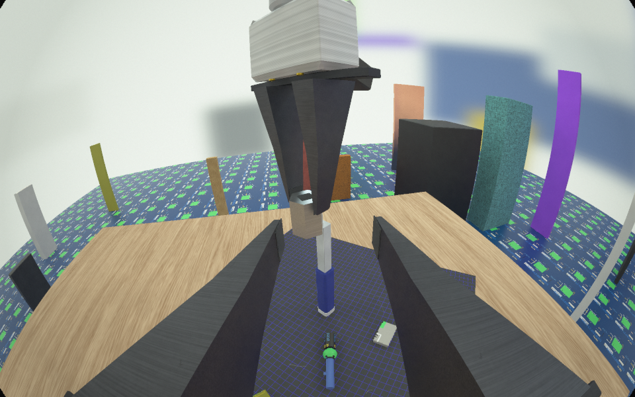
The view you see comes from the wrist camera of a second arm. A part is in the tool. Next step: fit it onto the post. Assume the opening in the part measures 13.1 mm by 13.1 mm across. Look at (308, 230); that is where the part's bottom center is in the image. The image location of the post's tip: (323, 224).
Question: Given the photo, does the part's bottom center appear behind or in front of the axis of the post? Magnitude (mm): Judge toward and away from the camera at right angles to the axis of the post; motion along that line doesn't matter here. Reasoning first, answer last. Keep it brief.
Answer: Bottom at (308, 230), post at (323, 224)
Gap along the axis ≈ 15.4 mm
Pushed straight on, it lands at (309, 243)
Its miss has a component of 18.2 px toward the viewer
Scale that way ≈ 0.52 px/mm
Offset = 18.2 / 0.52 = 35.0 mm
Answer: 35.0 mm in front
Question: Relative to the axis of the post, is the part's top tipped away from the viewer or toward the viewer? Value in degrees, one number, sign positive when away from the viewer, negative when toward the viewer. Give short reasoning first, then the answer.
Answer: If it were straight, the part would be seen about 57° from end-on
It's seen about 57° from end-on
Its top leans 57 - 57 = 0°
Answer: 0
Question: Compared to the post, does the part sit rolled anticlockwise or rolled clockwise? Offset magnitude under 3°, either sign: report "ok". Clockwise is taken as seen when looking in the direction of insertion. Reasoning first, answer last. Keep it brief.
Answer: Across its bottom, its midline runs from (293, 234) to (322, 225)
Matched to the post, that would run from (296, 236) to (319, 223)
So it's rolled about 18° clockwise
Answer: Clockwise
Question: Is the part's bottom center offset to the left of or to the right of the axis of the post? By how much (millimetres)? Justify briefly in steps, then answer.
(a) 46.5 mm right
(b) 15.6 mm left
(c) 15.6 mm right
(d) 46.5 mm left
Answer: Bottom at (308, 230), post at (323, 224)
Gap along the axis ≈ 15.4 mm
Pushed straight on, it lands at (309, 243)
Its miss has a component of 14.8 px to the left
Scale that way ≈ 0.95 px/mm
Offset = 14.8 / 0.95 = 15.6 mm
Answer: b
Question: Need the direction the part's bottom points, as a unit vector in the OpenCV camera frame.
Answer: [0.04, 0.91, 0.42]
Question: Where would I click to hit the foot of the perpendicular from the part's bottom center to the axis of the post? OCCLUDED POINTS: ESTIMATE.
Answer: (322, 211)
